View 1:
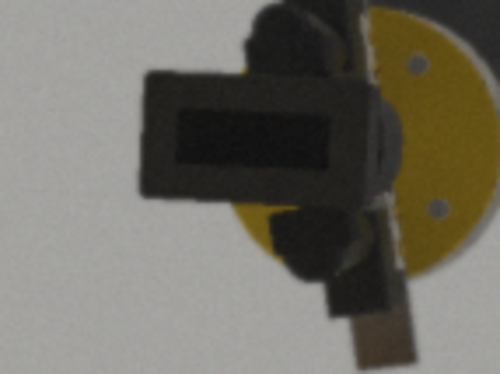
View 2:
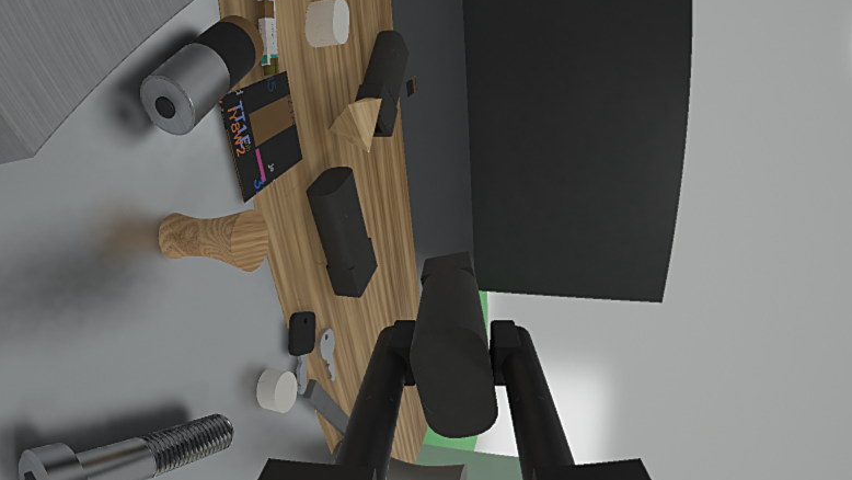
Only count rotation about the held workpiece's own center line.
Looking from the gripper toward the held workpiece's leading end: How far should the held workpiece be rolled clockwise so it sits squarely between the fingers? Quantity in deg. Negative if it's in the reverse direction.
11
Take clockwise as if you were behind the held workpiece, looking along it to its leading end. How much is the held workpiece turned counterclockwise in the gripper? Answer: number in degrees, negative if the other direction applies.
11
